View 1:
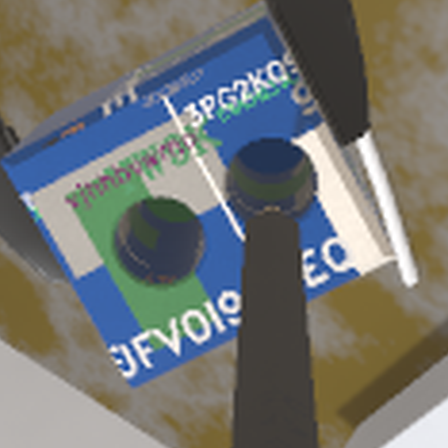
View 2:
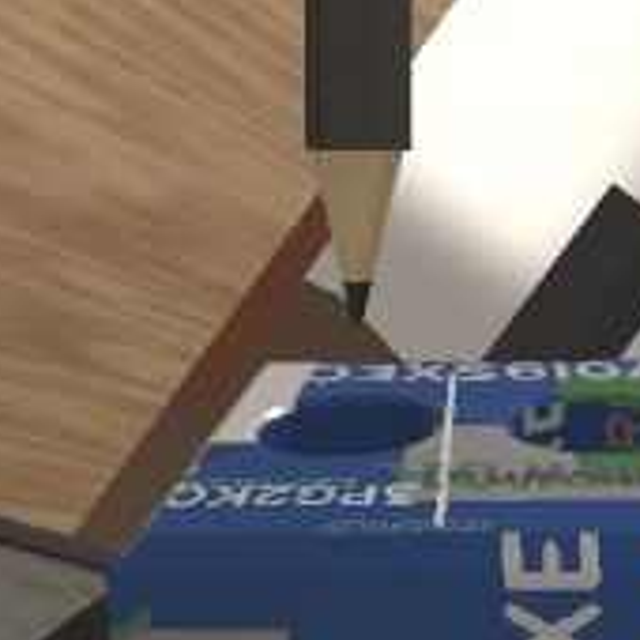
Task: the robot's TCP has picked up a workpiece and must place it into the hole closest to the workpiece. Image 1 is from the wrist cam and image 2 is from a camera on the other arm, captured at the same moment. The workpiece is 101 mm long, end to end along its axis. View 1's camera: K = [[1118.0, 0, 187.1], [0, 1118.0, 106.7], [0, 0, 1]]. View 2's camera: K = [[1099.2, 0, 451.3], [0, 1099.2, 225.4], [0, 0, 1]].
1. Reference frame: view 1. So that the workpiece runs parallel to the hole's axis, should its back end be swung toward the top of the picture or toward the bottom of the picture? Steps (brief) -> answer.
Leading end at [271, 207]
50 mm back along its center line: [272, 324]
If it were straight, that would be at [274, 305]
The difference has a component of 19.2 px toward the bottom of the picture
At about 7.56 px/mm, that's 19.2 / 7.56 = 2.5 mm
Its back end leans asin(2.5 / 50) = 3° that way, so its leading end points toward the top of the picture
Final answer: up
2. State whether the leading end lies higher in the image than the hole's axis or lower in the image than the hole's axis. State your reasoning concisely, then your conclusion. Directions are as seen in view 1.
Leading end at [271, 207], hole at [271, 183]
Gap along the axis ≈ 9.0 mm
Pushed straight in, it lands at [270, 194]
Its miss has a component of 11.5 px toward the bottom of the picture
Scale that way ≈ 5.47 px/mm
Offset = 11.5 / 5.47 = 2.1 mm
Final answer: lower
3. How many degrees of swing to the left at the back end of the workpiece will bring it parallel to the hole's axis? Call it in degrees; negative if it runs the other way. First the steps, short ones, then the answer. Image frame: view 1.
Leading end at [271, 207]
50 mm back along its center line: [272, 324]
If it were straight, that would be at [274, 305]
The difference has a component of 1.9 px to the left
At about 7.93 px/mm, that's 1.9 / 7.93 = 0.2 mm
Its back end leans asin(0.2 / 50) = 0° that way
Final answer: 0
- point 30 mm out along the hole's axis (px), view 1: [273, 228]
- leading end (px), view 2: [357, 322]
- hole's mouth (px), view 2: [345, 423]
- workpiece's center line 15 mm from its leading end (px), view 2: [358, 158]
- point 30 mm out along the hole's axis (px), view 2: [335, 92]
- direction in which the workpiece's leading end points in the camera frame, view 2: [-0.01, 1.00, 0.10]
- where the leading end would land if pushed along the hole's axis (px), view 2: [360, 417]
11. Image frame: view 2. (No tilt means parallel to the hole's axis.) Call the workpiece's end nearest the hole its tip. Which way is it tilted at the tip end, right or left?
left
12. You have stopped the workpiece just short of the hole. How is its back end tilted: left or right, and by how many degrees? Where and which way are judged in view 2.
Right, 2°
